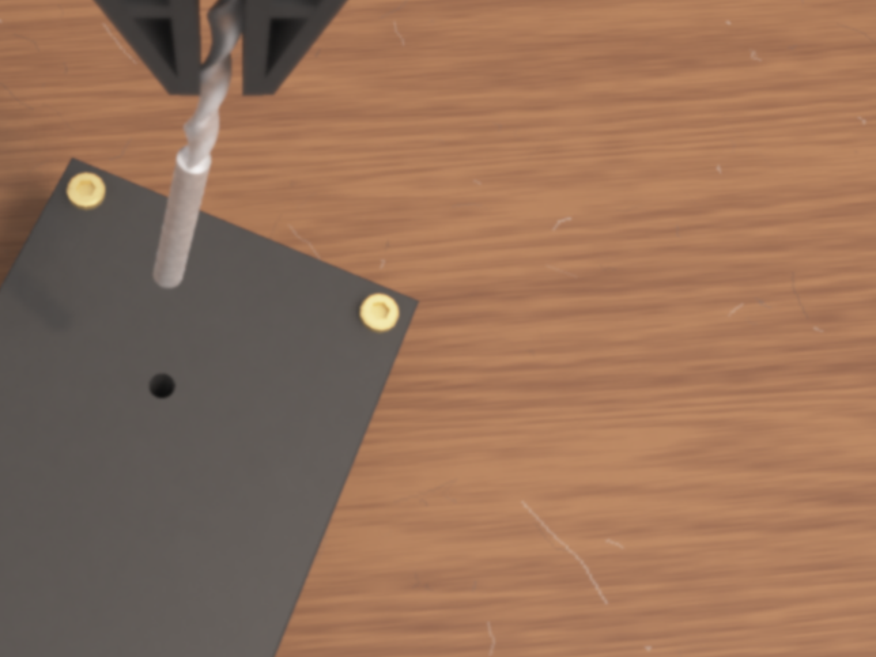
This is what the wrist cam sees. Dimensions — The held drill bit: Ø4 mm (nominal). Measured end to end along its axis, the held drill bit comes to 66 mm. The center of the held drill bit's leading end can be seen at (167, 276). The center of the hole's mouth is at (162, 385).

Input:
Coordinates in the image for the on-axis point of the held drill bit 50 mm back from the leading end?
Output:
(218, 49)
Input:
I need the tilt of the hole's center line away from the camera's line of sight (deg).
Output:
18°
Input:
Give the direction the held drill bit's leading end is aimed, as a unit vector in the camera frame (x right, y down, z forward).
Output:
[-0.14, 0.47, 0.87]
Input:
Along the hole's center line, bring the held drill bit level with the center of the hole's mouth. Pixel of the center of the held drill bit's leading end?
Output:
(165, 373)
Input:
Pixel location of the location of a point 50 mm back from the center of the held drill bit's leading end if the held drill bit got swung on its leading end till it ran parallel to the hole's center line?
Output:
(170, 82)
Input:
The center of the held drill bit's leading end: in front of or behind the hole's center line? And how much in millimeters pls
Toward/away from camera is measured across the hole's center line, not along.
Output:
behind, 2.1 mm
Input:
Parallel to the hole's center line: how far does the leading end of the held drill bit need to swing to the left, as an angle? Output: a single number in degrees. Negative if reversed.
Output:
-6
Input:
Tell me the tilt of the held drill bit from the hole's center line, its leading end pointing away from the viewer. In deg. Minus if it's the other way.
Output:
-5
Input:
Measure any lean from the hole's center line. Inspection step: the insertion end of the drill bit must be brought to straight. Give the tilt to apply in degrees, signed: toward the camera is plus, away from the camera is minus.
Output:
-5°
